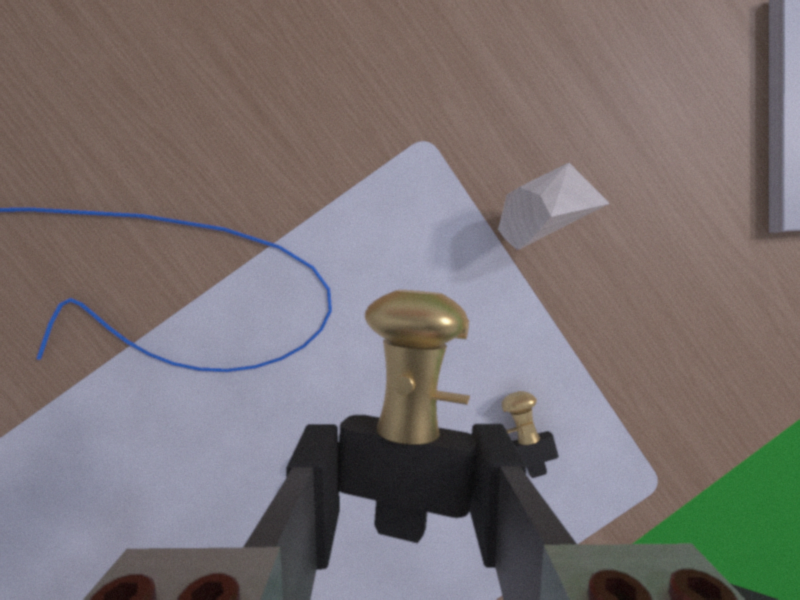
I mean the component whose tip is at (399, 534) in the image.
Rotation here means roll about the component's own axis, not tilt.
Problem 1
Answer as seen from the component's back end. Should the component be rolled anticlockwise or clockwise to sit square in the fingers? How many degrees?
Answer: Anticlockwise, 16°
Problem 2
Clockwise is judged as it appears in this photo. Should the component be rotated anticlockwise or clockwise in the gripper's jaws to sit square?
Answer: Anticlockwise
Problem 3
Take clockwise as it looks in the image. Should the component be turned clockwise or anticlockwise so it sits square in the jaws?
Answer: Anticlockwise
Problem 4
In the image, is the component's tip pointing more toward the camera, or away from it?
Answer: Away
